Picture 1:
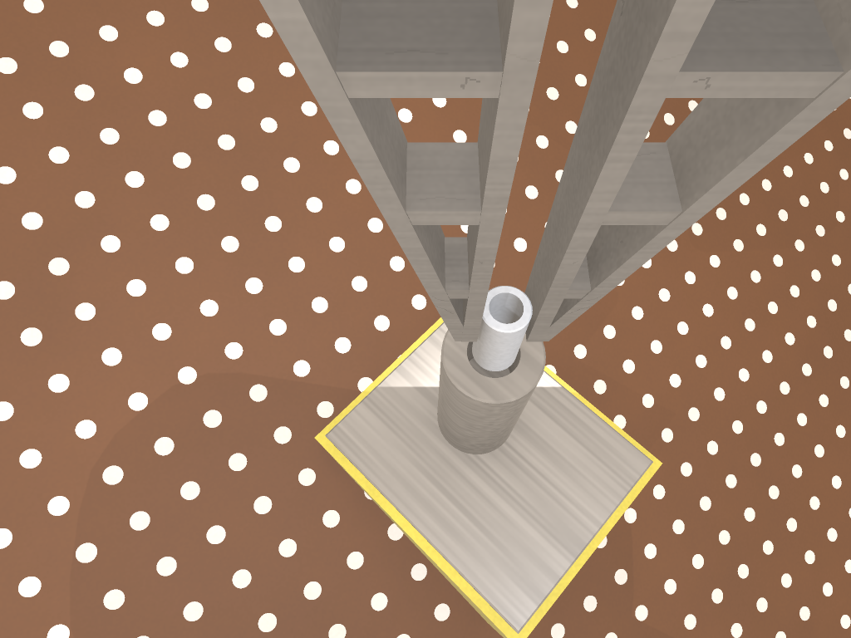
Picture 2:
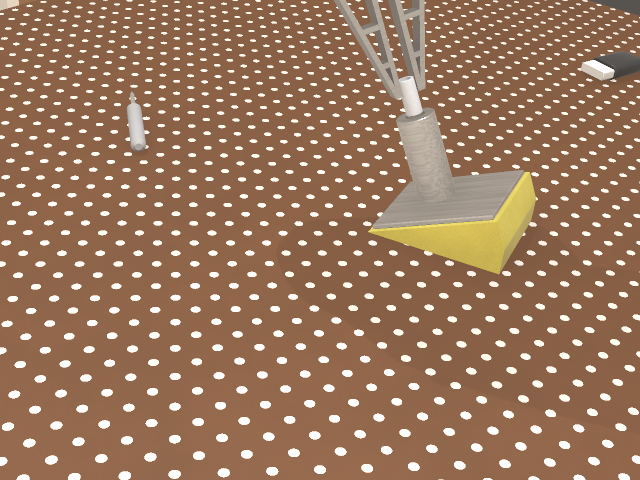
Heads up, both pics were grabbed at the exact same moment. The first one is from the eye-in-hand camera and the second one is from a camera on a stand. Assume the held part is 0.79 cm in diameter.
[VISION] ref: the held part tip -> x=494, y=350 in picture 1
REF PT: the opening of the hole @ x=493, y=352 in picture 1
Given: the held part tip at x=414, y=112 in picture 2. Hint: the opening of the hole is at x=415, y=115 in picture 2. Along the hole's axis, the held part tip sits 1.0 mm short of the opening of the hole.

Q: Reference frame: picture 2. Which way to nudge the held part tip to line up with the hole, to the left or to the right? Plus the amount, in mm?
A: 0 mm

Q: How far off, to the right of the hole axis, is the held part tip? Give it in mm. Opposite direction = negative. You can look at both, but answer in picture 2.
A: 0

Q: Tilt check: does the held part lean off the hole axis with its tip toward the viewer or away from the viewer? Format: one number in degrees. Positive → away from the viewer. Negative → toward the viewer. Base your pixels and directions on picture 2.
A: 0

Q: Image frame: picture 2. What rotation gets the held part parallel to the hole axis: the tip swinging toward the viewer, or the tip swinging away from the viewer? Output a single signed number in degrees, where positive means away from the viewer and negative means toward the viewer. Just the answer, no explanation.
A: 0

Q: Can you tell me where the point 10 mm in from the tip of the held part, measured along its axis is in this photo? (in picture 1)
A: x=500, y=327

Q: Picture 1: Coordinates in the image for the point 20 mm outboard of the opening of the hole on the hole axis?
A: x=508, y=302

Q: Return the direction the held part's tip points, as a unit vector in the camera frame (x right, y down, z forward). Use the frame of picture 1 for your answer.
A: [0.00, 0.42, 0.91]

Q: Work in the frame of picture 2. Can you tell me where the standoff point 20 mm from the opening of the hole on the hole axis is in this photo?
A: x=404, y=75

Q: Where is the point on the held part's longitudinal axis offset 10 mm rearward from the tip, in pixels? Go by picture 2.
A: x=409, y=93

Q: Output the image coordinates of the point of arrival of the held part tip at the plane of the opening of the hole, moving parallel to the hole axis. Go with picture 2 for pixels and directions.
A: x=415, y=115

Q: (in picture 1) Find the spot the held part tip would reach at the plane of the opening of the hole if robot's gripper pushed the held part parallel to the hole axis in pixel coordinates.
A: x=493, y=352
